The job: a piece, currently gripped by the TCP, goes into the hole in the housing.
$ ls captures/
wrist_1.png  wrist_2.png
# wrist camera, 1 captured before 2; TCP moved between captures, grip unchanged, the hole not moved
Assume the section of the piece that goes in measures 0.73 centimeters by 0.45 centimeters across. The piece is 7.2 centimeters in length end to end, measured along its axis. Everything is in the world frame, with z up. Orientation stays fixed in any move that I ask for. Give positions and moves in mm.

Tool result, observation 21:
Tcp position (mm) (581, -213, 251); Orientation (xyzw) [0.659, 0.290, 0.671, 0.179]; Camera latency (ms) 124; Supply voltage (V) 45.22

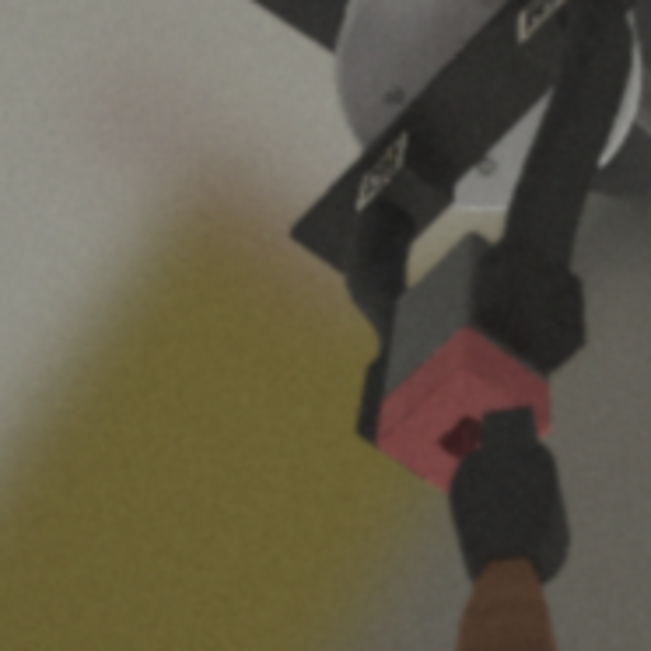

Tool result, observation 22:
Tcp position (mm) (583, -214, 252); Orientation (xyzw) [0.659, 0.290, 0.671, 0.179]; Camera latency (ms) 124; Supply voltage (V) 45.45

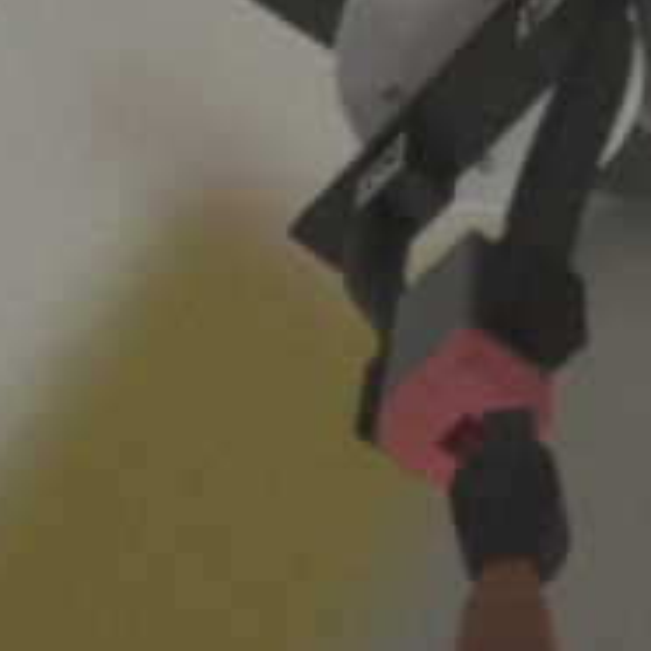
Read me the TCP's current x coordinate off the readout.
583
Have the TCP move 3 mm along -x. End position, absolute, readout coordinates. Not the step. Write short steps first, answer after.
Now at (583, -214, 252)
Move by (-3, 0, 0)
x: 583 - 3 = 580
y: -214 + 0 = -214
z: 252 + 0 = 252
Answer: (580, -214, 252)
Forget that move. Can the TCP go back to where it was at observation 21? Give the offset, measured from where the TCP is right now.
(-2, 1, -1)
